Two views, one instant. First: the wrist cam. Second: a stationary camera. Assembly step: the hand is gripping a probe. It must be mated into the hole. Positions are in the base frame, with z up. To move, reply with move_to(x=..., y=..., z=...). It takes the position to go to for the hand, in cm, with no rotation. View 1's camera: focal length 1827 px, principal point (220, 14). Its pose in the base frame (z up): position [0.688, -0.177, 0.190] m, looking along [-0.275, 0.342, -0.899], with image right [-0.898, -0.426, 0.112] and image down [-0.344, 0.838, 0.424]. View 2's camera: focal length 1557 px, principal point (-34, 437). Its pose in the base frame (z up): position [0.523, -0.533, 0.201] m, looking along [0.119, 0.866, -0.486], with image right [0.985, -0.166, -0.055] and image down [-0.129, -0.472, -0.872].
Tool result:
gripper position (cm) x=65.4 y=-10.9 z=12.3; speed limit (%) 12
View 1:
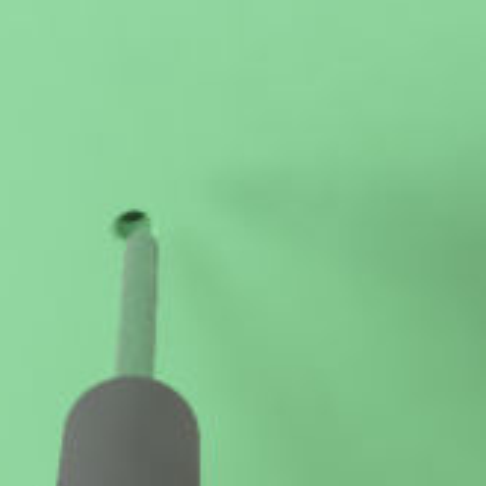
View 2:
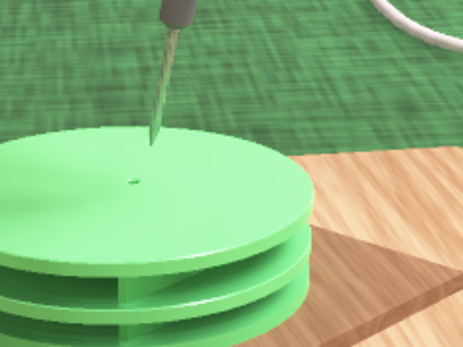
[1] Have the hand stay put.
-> move_to(x=65.4, y=-10.9, z=12.3)
